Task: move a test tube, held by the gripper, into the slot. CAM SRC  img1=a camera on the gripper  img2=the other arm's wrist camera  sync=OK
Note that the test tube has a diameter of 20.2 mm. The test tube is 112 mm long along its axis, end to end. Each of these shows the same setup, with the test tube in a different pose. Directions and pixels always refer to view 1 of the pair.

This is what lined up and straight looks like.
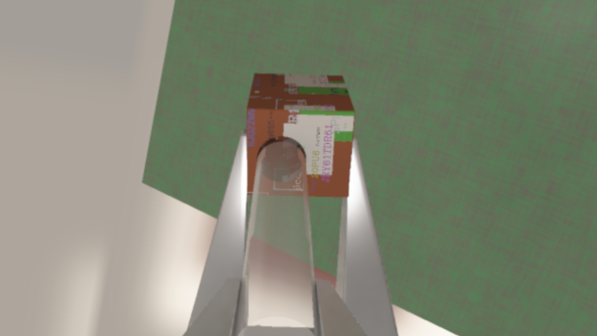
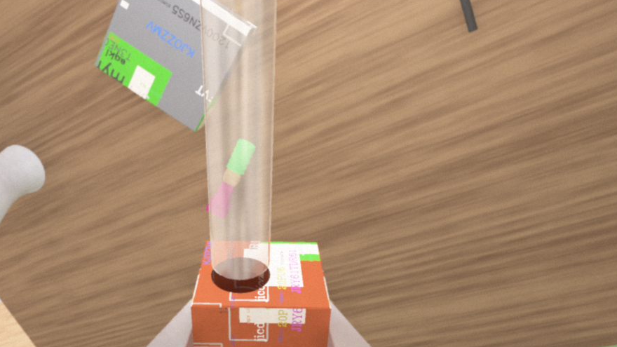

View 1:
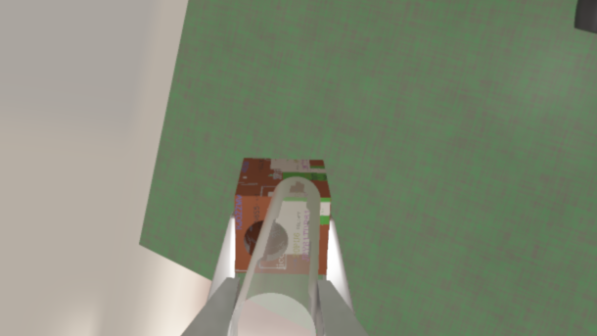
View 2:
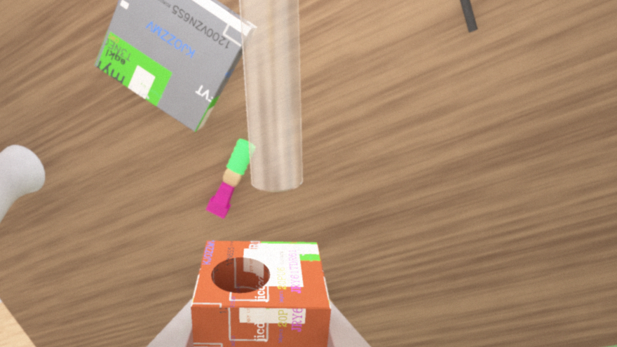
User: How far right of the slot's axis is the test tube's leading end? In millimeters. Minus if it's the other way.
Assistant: 13.0
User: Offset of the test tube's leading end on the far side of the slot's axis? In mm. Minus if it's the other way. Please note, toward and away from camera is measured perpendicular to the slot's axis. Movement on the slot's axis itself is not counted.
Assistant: -29.3
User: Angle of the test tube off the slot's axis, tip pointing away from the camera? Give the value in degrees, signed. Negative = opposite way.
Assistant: 5
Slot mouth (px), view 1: (266, 240)
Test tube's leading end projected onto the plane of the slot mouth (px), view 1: (295, 182)
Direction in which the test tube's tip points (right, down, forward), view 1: [0.07, -0.15, 0.99]
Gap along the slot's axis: 21.8 mm

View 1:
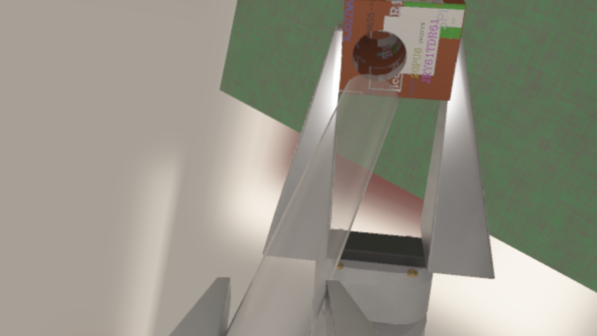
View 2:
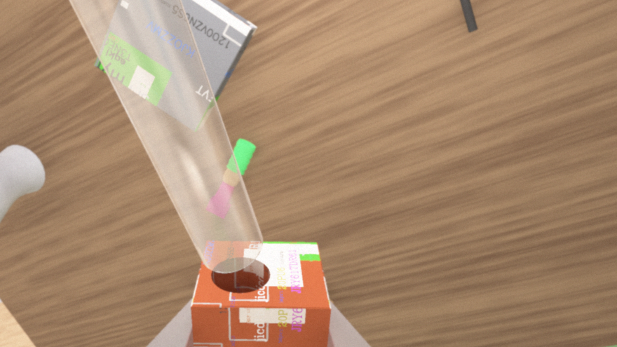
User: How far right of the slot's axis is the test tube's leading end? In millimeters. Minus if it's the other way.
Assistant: -2.8
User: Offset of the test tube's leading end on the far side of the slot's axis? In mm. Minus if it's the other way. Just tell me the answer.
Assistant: 8.8
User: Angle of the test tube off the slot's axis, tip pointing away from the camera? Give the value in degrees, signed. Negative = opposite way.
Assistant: -15
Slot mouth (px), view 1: (379, 56)
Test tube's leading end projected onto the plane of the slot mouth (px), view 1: (372, 77)
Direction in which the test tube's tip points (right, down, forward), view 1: [0.37, -0.65, 0.66]
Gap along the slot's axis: 16.4 mm

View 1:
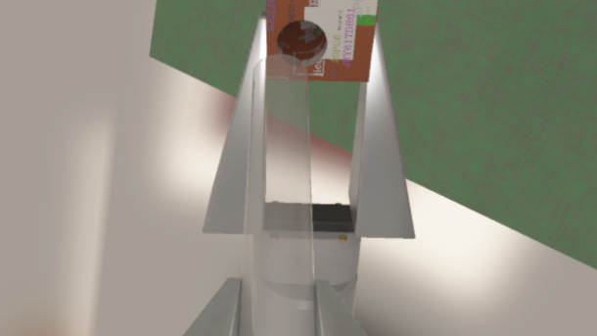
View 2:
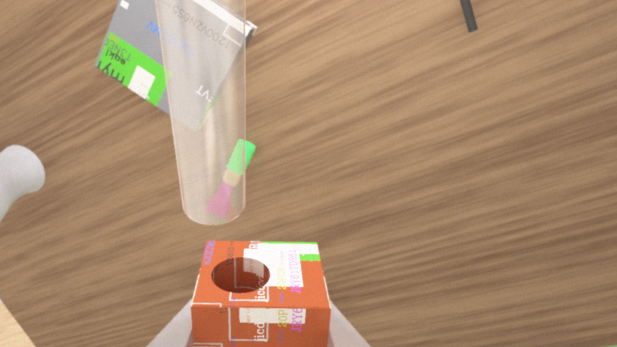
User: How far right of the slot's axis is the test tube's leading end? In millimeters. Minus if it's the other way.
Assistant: -8.4
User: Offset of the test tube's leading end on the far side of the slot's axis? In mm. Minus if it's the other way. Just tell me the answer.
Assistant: -0.5
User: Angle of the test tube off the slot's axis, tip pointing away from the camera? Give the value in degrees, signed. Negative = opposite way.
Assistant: -16
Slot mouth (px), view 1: (301, 44)
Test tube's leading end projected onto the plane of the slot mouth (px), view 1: (281, 42)
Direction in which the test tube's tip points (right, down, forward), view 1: [0.00, -0.75, 0.67]
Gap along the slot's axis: 27.1 mm
